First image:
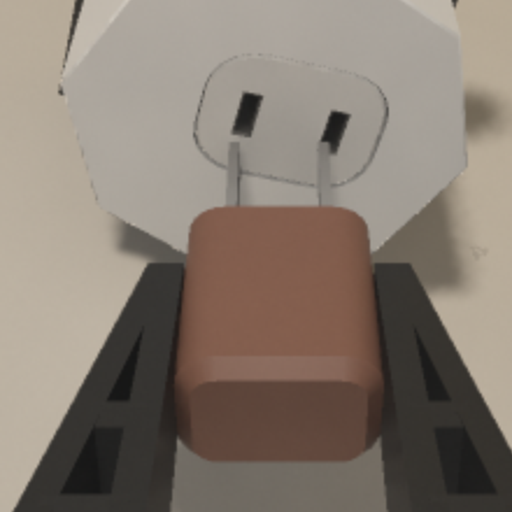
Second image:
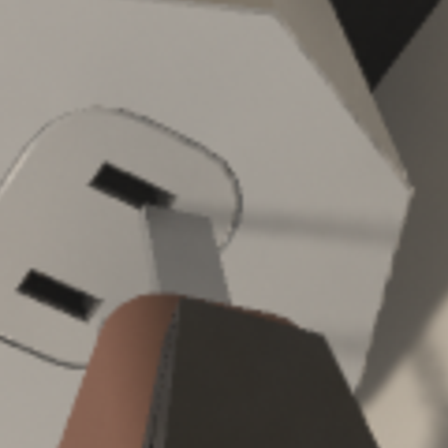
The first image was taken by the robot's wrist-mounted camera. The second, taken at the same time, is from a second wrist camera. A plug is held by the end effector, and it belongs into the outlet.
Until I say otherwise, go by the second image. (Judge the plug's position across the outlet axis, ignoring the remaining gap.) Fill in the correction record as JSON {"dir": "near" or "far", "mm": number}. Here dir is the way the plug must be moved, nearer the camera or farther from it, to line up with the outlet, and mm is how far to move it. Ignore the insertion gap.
{"dir": "near", "mm": 4.0}

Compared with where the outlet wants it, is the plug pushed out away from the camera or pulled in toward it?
Pushed out

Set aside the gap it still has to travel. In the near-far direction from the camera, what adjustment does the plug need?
Move it nearer the camera.

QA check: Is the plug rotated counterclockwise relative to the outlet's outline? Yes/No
Yes

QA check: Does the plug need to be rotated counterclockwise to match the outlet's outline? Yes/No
No

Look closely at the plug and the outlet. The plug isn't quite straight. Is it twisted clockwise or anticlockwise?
anticlockwise

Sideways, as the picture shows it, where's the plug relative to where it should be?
Too far right
